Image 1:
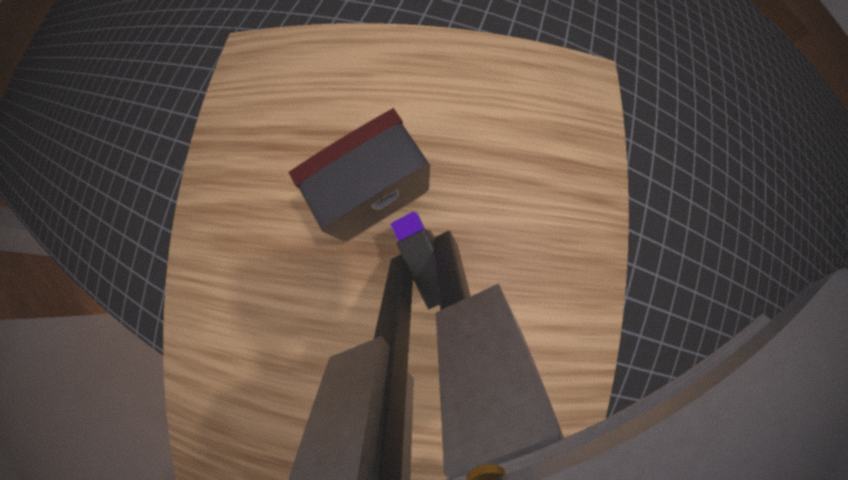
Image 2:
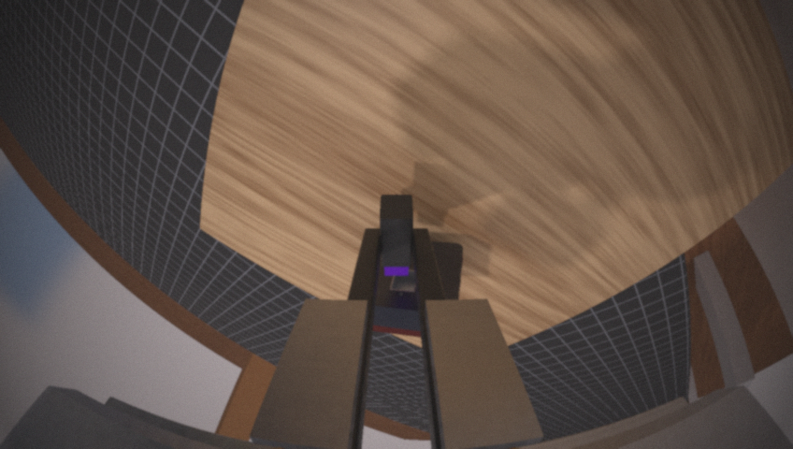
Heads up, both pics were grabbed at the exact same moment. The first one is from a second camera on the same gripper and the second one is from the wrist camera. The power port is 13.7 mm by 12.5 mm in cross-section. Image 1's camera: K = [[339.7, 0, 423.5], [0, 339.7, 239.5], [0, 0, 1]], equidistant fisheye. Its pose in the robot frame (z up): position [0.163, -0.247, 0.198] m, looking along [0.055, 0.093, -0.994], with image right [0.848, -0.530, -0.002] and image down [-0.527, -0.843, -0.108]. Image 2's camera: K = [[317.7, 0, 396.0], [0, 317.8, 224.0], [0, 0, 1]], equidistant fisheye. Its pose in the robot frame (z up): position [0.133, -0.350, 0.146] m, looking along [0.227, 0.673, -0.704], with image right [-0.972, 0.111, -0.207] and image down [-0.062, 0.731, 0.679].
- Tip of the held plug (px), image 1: (405, 218)
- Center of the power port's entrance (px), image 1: (386, 201)
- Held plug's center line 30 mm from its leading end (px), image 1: (433, 276)
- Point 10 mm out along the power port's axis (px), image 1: (397, 218)
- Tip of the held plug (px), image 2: (396, 265)
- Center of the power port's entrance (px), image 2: (404, 280)
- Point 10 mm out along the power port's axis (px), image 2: (402, 268)
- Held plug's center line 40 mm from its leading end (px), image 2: (396, 210)
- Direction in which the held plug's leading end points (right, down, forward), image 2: [0.00, 0.72, 0.69]
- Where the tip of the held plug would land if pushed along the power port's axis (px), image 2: (398, 279)
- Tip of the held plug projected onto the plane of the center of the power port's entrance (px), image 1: (392, 197)
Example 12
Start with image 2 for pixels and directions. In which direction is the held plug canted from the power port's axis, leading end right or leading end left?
Left
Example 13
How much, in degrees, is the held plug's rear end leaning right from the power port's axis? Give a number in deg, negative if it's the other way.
6
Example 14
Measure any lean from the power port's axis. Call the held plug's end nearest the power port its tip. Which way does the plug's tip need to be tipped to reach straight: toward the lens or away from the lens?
Toward the lens, by 2°.
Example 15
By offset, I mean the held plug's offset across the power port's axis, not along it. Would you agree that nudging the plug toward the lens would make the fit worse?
No
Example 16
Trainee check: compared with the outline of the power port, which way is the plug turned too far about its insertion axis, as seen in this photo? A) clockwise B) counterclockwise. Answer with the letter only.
B
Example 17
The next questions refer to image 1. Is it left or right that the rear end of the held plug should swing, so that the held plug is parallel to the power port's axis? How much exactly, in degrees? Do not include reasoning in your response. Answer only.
Right, 6 degrees
